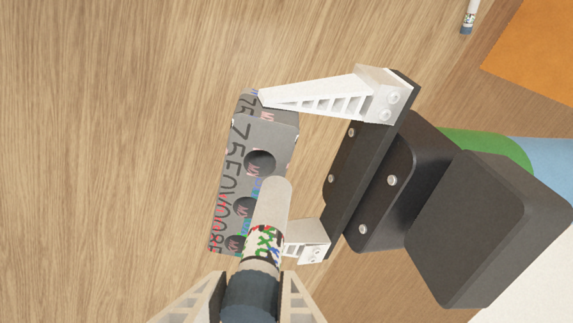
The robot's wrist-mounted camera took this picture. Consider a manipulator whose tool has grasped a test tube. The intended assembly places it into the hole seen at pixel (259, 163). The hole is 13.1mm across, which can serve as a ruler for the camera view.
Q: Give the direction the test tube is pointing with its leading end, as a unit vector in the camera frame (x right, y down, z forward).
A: [0.11, -0.57, 0.82]

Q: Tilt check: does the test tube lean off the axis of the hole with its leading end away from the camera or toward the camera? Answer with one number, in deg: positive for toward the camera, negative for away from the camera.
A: +1

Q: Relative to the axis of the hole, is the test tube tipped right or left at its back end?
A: Left

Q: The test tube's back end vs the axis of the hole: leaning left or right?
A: Left

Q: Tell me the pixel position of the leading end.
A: (277, 186)

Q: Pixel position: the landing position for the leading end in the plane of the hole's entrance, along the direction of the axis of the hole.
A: (277, 176)

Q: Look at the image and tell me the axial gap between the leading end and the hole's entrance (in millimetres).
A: 6.1

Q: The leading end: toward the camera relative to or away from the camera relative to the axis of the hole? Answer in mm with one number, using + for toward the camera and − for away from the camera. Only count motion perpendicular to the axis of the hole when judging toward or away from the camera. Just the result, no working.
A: -5.7

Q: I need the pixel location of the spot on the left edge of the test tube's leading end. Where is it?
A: (263, 184)

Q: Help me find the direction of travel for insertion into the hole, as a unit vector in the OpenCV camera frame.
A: [0.01, -0.57, 0.82]
